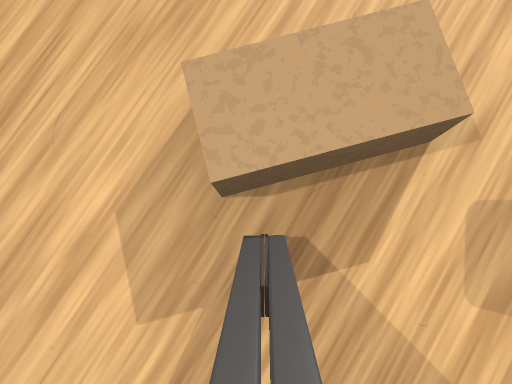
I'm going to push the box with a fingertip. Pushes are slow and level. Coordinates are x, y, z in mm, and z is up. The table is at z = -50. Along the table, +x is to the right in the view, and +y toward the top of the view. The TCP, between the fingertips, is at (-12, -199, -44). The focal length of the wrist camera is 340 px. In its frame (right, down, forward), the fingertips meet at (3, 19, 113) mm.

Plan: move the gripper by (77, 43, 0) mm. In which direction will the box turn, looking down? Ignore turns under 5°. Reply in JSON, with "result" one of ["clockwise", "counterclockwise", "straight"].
{"result": "straight"}

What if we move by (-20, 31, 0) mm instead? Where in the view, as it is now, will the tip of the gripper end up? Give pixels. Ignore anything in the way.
(206, 159)
